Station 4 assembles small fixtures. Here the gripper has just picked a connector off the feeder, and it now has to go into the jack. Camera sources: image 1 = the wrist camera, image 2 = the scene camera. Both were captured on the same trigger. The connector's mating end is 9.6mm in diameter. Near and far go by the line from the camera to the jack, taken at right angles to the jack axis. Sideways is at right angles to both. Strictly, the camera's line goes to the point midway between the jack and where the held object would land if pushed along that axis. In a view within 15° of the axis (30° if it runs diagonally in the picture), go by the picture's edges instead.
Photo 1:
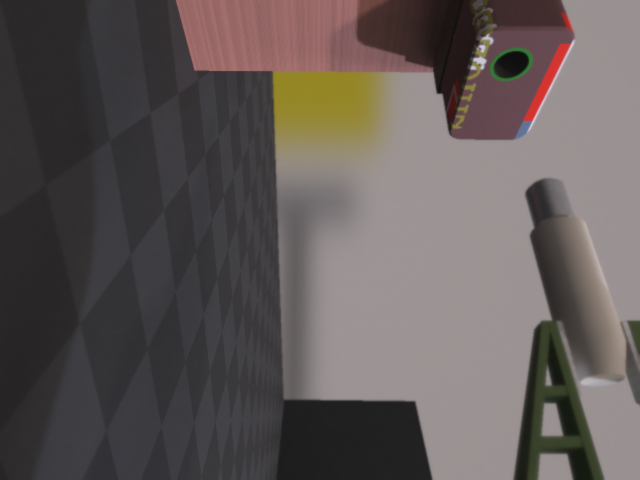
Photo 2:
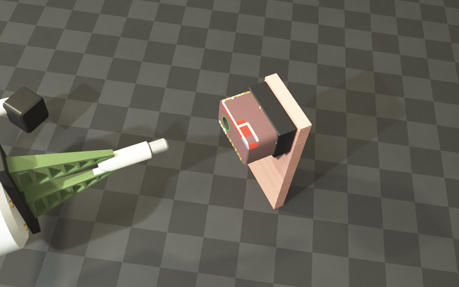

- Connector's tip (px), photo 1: x=543, y=186
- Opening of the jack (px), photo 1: x=511, y=64
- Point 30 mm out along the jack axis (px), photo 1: x=531, y=138
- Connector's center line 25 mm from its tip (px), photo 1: x=569, y=271
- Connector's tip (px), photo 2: x=167, y=143
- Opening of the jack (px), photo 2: x=225, y=123
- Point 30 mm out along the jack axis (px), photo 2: x=189, y=136
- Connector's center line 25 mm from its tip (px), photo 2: x=133, y=154
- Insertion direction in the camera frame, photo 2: [0.90, -0.33, 0.29]
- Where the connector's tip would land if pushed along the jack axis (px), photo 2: x=225, y=123
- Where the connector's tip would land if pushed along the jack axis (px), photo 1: x=510, y=62

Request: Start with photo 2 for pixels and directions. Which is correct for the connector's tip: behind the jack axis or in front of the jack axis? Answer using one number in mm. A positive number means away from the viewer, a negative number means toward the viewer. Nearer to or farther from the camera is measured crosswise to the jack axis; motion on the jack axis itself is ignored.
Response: 0.8

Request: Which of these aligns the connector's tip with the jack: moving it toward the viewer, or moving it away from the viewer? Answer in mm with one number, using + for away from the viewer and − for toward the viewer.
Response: -0.8

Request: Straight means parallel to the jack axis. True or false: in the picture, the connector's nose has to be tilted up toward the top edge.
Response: True
